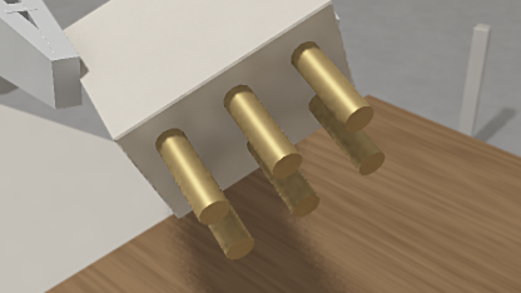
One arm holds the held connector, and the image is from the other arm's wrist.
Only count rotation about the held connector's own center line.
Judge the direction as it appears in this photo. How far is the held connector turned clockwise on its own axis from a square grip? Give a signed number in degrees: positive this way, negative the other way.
-30

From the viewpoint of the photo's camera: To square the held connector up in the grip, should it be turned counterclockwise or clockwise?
Clockwise

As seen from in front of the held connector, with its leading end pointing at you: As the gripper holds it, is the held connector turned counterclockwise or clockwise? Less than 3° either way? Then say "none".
Counterclockwise

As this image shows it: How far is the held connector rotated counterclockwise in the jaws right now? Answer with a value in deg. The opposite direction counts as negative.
30
